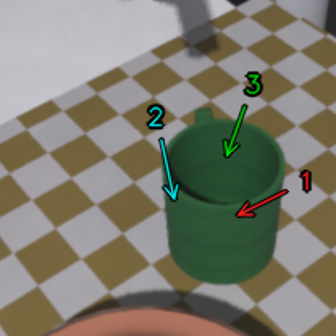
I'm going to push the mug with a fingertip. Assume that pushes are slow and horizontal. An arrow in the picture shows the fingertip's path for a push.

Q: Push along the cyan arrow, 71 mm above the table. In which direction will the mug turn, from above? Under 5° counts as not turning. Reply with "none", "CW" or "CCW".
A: CCW
